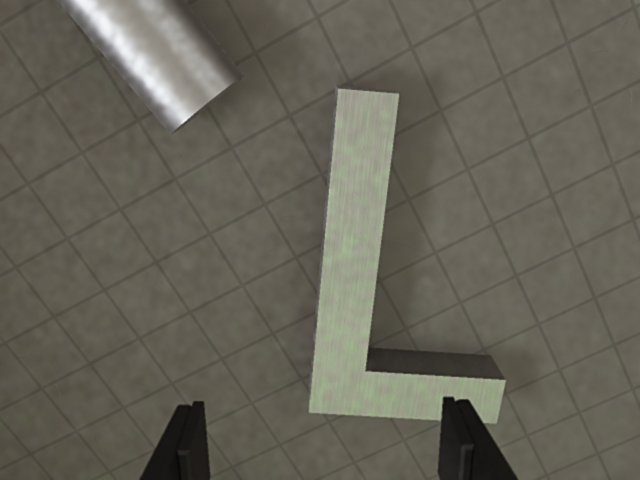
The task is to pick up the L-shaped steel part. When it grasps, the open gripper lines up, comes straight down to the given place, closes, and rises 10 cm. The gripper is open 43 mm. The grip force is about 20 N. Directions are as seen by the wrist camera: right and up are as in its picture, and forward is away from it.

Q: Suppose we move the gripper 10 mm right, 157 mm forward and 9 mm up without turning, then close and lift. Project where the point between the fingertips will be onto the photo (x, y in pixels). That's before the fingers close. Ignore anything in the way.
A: [343, 299]

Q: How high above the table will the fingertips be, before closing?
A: 8 mm

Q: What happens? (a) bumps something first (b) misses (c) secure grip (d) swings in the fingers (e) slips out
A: c

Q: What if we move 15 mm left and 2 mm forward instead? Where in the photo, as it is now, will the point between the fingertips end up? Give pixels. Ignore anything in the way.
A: [245, 433]

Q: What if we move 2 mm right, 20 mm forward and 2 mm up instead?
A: [334, 397]

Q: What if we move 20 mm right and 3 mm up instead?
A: [434, 422]

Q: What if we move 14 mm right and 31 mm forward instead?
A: [380, 392]

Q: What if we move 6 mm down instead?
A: [324, 467]
